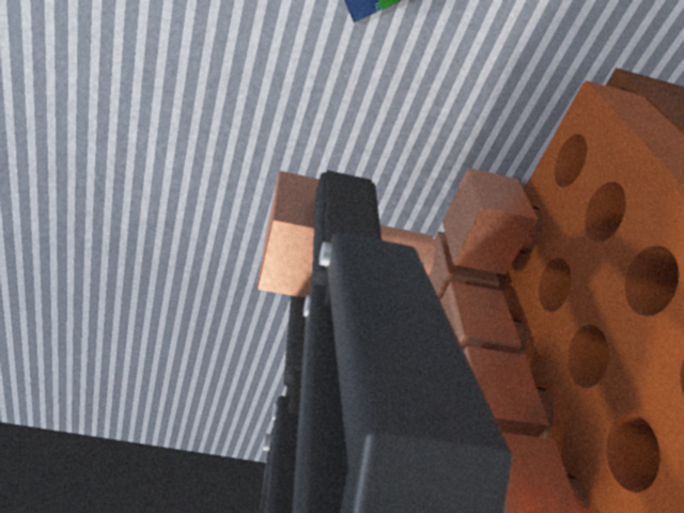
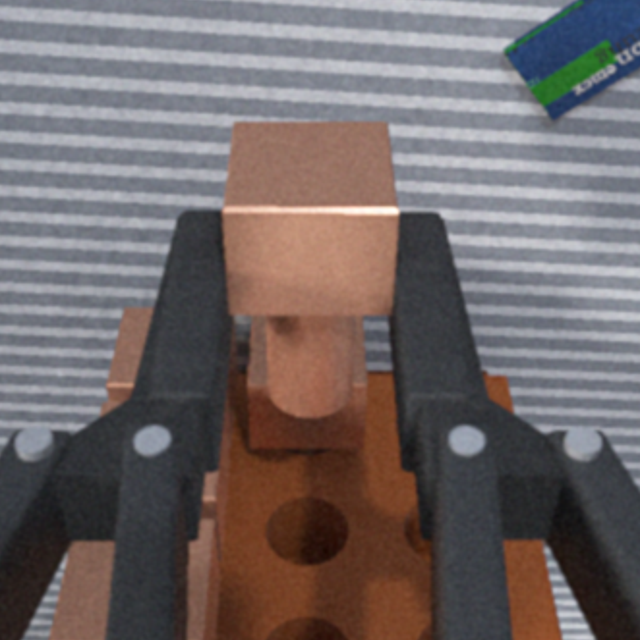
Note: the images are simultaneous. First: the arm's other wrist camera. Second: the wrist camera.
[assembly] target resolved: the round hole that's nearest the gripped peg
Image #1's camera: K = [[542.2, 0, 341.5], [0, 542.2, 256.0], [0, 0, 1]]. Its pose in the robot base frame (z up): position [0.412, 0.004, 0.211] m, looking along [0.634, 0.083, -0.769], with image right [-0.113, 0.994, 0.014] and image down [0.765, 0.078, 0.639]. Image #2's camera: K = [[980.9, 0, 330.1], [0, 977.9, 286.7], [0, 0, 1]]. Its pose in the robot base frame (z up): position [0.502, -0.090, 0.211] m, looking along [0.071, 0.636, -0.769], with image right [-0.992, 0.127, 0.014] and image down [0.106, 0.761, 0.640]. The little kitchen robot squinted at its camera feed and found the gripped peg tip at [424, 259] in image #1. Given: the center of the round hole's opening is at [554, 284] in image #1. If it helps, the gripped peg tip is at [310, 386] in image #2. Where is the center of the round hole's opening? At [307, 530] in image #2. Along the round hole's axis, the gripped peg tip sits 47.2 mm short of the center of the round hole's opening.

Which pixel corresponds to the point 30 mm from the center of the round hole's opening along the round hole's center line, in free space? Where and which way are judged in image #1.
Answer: [472, 268]
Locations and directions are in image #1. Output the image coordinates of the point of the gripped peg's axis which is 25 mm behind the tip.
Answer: [350, 244]
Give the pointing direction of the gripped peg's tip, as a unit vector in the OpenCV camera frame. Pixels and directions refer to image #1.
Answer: [0.97, 0.18, 0.17]
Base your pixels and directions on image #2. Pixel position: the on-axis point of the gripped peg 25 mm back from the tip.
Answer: [310, 287]
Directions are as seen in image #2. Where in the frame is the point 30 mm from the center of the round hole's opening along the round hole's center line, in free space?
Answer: [307, 441]
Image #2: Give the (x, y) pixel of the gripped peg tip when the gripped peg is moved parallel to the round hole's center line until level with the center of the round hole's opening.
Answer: [310, 533]
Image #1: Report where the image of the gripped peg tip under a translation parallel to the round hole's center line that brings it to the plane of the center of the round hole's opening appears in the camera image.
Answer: [555, 284]
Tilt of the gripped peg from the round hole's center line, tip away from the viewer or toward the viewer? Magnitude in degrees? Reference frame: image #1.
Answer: 0°
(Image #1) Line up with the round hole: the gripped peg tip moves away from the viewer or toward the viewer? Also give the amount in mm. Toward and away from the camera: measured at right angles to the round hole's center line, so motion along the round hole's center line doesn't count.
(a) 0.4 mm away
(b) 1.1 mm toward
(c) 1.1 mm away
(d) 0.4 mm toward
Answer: c
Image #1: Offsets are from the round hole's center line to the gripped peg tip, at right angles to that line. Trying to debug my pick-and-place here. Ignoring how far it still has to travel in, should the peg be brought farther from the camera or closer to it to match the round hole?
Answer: Farther
